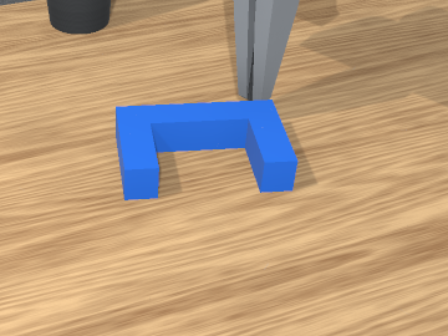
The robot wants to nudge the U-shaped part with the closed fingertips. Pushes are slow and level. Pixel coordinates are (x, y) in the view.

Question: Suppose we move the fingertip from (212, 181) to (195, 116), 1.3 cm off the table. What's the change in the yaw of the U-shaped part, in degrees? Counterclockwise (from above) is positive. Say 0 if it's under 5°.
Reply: 0
